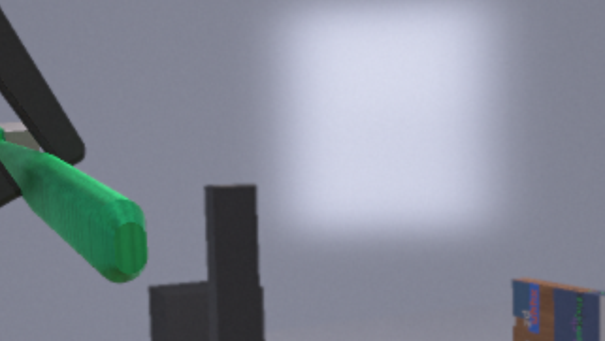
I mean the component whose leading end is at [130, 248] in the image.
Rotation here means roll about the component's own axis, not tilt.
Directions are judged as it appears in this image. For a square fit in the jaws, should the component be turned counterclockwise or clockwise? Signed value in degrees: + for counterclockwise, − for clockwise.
+24
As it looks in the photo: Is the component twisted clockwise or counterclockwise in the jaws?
Clockwise
